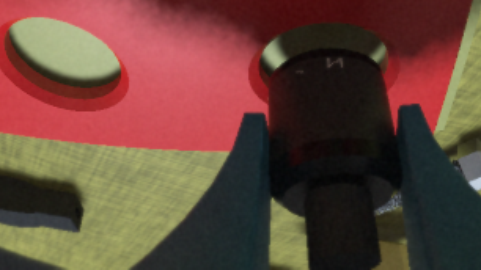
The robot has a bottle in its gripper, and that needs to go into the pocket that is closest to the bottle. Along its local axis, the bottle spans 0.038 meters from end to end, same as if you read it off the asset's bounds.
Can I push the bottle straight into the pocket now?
Yes. It's lined up and straight, so slide it straight in.

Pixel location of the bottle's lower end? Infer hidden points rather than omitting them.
[325, 77]

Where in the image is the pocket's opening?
[324, 74]

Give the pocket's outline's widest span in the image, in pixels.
132 px

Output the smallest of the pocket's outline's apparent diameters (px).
81 px

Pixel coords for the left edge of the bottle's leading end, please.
[279, 82]

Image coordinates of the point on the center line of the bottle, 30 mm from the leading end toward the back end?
[340, 218]

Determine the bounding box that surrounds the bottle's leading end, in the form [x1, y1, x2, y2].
[279, 47, 371, 104]

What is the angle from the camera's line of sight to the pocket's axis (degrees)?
51°

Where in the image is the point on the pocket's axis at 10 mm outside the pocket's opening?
[329, 117]

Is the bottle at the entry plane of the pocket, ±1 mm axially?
Yes

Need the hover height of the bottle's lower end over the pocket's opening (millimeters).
0.2 mm

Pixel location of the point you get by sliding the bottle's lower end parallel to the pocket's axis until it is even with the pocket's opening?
[325, 77]

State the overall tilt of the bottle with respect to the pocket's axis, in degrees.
0°
